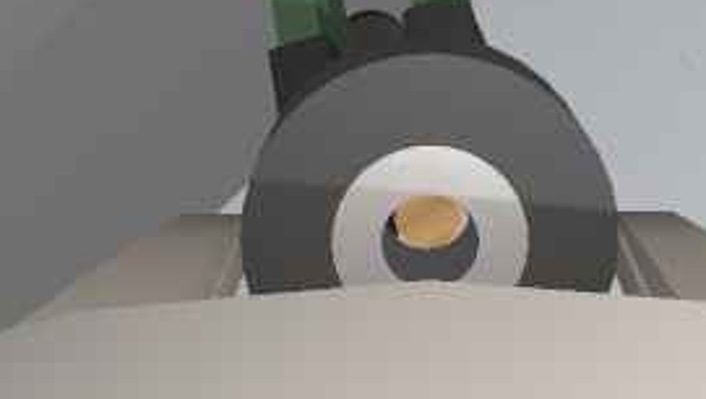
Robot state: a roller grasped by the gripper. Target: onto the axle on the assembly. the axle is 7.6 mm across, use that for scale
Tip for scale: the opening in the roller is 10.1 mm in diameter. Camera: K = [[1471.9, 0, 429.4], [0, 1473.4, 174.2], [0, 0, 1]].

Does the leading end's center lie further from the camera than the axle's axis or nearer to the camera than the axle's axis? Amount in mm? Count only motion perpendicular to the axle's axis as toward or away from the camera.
nearer, 2 mm
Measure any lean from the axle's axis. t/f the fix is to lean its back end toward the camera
false
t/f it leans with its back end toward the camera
true
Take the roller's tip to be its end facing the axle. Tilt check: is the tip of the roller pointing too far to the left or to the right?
right
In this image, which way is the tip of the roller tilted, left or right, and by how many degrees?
Right, 3 degrees
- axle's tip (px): (428, 216)
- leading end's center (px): (426, 205)
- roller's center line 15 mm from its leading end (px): (430, 240)
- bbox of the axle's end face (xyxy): [395, 184, 460, 248]
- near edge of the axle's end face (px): (417, 186)
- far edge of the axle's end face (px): (438, 246)
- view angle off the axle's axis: 16°
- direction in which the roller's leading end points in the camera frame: [-0.02, -0.22, 0.98]
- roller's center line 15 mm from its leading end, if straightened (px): (439, 242)
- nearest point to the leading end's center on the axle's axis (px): (429, 219)
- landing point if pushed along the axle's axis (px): (425, 202)
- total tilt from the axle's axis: 4°
